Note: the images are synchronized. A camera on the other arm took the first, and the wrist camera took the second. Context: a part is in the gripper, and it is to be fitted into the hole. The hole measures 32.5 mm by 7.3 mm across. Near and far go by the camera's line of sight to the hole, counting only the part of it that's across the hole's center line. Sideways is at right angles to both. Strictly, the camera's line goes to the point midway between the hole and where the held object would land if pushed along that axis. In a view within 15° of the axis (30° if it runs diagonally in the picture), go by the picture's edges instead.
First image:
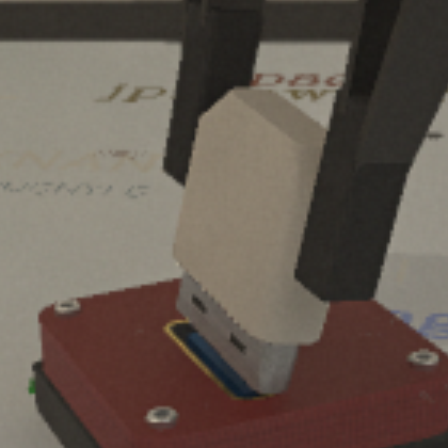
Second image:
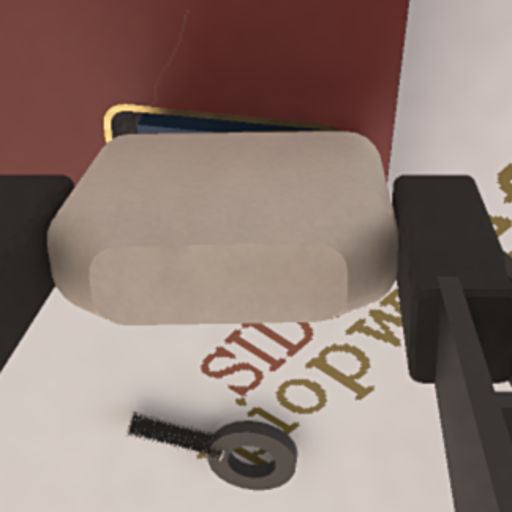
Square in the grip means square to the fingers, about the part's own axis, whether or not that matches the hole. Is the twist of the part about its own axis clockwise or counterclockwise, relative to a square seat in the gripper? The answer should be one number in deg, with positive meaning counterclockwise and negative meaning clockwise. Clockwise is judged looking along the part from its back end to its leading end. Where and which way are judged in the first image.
0
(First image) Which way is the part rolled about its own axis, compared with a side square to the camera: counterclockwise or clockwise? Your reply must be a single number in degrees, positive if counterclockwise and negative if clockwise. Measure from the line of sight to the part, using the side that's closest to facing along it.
33
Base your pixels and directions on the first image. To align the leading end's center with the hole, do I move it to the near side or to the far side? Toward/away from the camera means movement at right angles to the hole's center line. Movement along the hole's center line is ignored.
Far side
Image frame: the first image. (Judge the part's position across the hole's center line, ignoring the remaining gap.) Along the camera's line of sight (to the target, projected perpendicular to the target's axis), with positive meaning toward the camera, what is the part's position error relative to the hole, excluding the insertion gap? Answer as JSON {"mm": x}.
{"mm": 3.0}
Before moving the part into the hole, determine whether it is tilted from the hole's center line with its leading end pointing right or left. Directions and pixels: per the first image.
Left
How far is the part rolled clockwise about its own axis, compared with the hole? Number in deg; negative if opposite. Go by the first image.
-4
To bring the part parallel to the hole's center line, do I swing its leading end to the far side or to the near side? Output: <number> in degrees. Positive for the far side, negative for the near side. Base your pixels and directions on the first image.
-1
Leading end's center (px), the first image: (229, 347)
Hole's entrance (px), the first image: (220, 357)
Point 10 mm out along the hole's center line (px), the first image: (220, 300)
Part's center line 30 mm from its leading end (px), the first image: (274, 166)
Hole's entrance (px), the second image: (225, 142)
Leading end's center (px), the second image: (245, 154)
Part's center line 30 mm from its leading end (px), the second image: (226, 250)
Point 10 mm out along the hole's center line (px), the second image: (211, 180)
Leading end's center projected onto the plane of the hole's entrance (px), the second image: (249, 143)
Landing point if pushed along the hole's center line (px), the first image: (229, 364)
